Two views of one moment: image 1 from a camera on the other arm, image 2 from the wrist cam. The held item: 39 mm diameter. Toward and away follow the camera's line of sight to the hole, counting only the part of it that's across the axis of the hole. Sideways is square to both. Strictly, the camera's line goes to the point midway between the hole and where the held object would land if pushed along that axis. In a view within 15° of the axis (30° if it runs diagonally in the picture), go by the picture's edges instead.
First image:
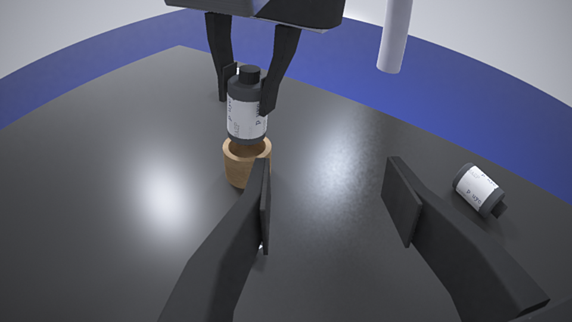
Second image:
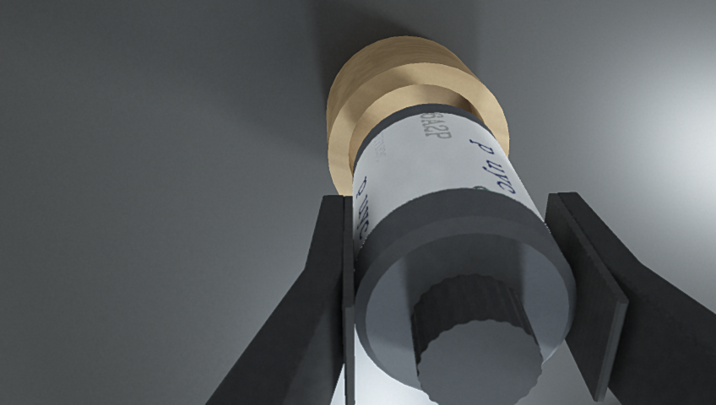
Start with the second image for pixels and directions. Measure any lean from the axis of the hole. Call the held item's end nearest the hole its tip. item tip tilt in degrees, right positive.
3.2
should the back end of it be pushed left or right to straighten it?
right
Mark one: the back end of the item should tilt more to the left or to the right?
right
